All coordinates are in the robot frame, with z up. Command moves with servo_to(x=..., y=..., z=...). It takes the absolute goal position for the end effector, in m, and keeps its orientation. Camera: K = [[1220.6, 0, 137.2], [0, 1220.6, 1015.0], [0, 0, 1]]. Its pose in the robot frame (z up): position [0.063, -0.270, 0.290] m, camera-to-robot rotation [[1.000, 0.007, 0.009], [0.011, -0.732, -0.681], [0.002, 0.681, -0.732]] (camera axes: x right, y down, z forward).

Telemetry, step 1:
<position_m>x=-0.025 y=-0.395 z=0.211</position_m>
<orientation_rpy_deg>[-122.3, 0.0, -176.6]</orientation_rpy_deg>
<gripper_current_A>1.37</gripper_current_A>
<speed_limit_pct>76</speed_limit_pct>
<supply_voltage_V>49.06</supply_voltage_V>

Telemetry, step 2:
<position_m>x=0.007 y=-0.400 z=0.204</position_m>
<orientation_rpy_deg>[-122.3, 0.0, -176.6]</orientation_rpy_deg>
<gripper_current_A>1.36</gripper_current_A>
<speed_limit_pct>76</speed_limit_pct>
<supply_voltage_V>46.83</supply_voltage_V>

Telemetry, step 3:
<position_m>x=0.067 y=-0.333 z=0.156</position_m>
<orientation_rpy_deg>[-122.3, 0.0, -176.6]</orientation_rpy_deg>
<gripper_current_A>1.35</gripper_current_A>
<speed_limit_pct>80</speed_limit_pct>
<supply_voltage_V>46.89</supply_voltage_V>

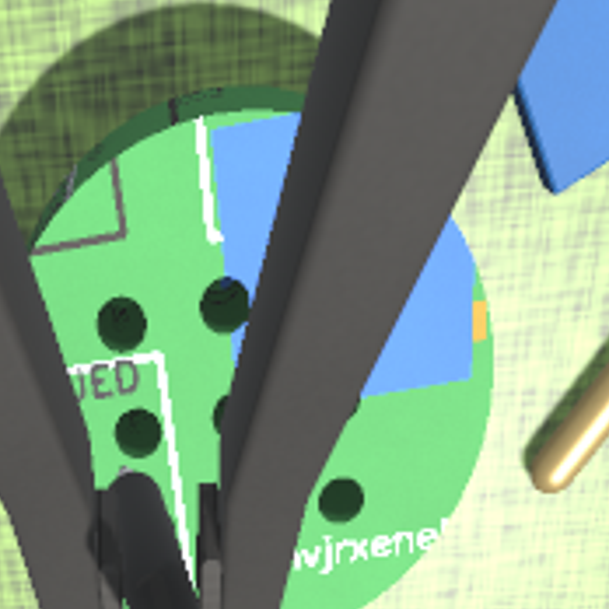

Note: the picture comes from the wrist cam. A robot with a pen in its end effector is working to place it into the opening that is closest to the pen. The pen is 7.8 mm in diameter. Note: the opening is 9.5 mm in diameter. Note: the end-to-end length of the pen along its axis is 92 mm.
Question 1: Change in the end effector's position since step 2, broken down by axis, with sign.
x=0.060 y=0.067 z=-0.048

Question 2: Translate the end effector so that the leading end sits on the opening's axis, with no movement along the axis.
servo_to(x=0.066, y=-0.334, z=0.156)
